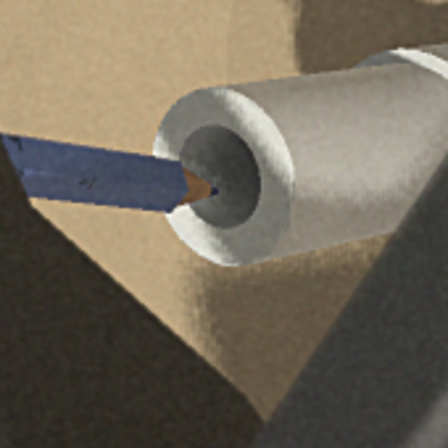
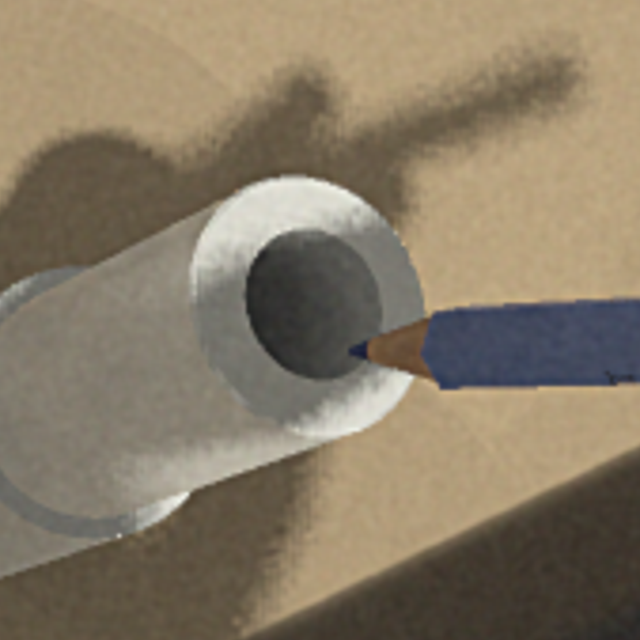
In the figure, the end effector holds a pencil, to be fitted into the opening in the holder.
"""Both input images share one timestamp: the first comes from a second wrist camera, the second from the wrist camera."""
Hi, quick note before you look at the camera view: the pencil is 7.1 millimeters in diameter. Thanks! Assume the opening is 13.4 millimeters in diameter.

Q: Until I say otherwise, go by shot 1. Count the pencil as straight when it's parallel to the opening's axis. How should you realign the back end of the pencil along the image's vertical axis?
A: Tilt it down
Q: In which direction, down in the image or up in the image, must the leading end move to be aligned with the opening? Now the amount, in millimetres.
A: up, 1.8 mm
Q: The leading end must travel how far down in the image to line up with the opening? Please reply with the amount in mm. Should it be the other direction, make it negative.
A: -1.8
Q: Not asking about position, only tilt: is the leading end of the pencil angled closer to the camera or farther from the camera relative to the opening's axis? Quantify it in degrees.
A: farther, 11 degrees
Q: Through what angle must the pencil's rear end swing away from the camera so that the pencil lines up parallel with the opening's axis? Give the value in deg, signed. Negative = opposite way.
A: 11
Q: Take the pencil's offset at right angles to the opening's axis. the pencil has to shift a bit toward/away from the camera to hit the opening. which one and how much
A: away, 5.9 mm
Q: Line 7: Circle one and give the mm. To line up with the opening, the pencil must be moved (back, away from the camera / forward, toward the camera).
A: Back, away from the camera, 5.9 mm
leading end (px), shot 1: (216, 191)
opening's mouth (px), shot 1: (218, 176)
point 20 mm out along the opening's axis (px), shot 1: (105, 196)
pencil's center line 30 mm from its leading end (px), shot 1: (63, 171)
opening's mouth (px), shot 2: (315, 303)
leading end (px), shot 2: (351, 351)
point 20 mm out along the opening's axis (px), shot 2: (453, 243)
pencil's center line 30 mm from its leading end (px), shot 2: (637, 340)
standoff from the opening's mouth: 7.3 mm
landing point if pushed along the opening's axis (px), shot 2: (303, 370)
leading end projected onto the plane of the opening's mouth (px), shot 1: (257, 184)
